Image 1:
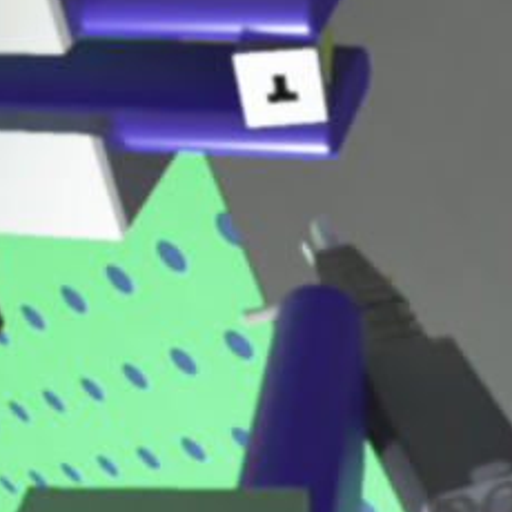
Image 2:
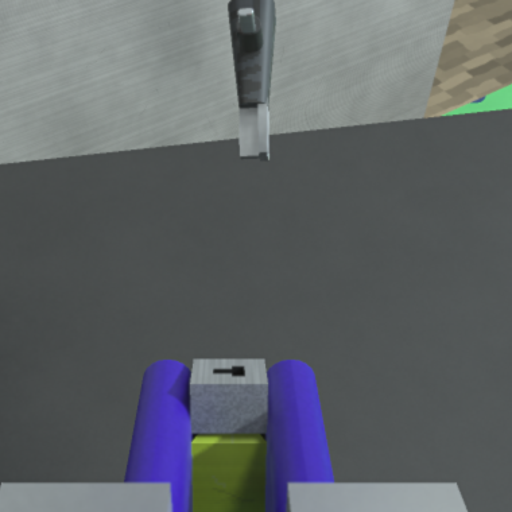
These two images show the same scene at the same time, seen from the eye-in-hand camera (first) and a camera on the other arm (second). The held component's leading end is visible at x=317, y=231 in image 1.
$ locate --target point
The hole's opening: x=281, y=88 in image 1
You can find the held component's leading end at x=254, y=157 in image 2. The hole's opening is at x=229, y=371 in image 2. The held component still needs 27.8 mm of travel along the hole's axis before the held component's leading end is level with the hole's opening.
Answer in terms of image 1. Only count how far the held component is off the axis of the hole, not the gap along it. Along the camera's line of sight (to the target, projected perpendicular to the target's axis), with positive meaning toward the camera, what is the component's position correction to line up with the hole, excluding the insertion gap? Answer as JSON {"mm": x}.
{"mm": 1.8}
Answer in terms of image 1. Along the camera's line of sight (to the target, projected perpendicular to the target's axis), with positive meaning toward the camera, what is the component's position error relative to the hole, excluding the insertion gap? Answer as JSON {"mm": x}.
{"mm": -1.8}
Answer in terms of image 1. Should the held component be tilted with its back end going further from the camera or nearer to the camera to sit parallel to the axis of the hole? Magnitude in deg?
further, 6°
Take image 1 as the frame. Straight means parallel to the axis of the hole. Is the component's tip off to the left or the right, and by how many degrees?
The left, 20°
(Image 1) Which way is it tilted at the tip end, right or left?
left
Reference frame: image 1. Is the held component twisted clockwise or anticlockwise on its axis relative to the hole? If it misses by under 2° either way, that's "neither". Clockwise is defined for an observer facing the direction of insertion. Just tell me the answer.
clockwise
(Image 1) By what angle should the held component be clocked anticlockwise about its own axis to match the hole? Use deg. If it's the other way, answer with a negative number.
6
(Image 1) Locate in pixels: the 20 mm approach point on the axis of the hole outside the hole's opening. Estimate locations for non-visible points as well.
x=268, y=173
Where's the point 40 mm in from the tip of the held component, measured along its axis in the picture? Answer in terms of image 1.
x=453, y=462
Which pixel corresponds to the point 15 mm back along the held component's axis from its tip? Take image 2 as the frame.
x=252, y=41
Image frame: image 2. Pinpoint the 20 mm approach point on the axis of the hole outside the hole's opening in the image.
x=229, y=224
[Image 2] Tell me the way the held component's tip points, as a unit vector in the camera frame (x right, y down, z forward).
[0.01, 1.00, 0.03]
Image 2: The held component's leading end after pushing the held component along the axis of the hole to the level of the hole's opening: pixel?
x=251, y=357
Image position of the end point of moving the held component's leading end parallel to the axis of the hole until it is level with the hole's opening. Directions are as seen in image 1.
x=327, y=107
